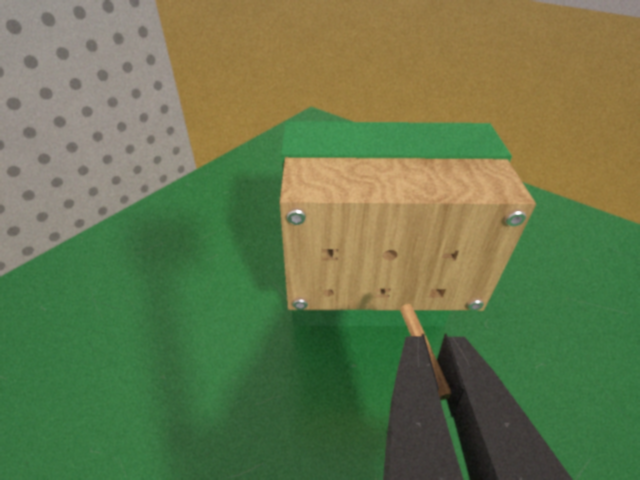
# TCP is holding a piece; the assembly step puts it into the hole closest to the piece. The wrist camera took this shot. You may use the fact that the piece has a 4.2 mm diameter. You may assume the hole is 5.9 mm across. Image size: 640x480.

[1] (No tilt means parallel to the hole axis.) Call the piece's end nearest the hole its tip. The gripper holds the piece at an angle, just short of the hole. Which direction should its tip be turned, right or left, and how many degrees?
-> Right, 11 degrees
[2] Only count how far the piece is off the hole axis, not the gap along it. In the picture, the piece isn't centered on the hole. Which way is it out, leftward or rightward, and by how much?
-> Rightward, 2 mm
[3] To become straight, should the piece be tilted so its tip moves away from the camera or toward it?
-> It should be tilted so its tip moves away from the camera.
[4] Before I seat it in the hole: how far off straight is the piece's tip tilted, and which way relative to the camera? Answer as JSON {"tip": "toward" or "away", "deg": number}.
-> {"tip": "toward", "deg": 4}
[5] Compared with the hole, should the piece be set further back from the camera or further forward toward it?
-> Further forward
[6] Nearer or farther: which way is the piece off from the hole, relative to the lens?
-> Farther
